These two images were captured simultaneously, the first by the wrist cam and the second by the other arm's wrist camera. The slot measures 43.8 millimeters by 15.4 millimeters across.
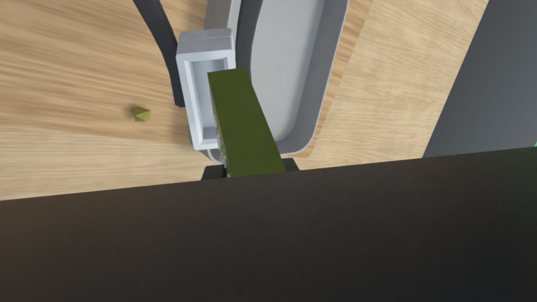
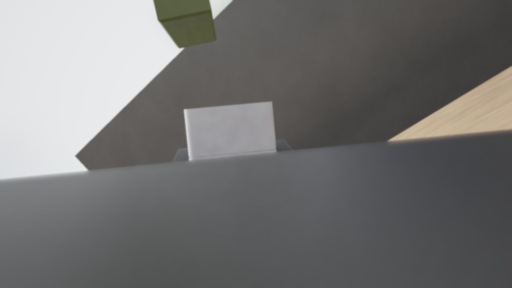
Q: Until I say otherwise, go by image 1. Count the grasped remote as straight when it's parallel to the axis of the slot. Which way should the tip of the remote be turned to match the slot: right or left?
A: Right
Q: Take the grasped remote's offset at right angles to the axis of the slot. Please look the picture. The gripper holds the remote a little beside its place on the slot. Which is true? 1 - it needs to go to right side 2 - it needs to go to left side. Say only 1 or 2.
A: 2
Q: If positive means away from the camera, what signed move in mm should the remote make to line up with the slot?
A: +9.9 mm
